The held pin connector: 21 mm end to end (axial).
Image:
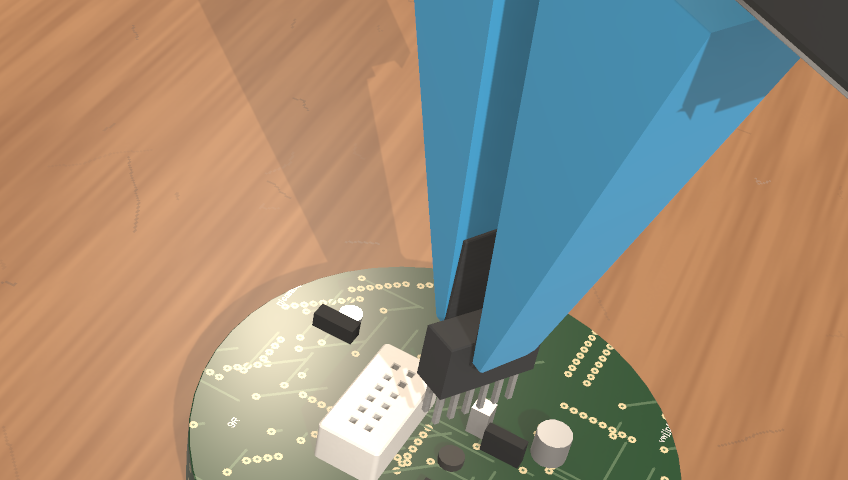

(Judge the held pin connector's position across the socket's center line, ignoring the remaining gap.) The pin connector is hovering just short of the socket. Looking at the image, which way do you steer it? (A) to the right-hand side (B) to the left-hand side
B
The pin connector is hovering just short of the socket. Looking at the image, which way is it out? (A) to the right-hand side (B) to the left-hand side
A
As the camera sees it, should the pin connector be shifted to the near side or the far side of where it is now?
the far side
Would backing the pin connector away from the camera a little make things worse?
No
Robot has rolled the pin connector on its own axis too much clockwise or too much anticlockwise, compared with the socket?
clockwise
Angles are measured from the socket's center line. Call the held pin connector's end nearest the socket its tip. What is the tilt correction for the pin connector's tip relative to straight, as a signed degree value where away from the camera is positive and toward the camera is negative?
+4.7°
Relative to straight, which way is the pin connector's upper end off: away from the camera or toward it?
Its upper end is off away from the camera.
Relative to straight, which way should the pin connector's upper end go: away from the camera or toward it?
Its upper end should go toward the camera.
